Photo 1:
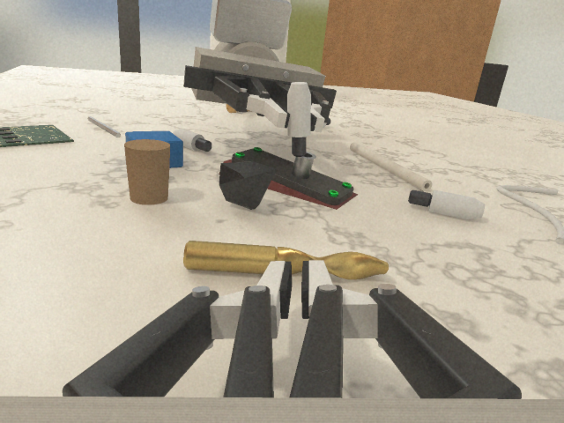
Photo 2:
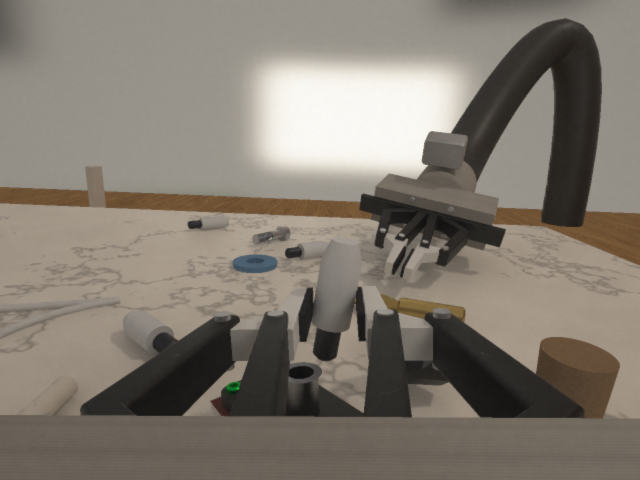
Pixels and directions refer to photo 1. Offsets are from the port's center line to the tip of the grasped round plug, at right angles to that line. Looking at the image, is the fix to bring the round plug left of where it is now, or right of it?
The fix is to bring it right.
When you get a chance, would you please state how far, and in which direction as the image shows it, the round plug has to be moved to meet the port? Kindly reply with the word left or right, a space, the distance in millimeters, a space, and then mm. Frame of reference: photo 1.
right 4.1 mm
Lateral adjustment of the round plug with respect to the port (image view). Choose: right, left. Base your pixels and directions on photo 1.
Right
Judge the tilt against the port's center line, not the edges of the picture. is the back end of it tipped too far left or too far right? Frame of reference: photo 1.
left
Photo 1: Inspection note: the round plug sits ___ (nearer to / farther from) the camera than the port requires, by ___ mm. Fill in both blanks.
Nearer to, 10.8 mm
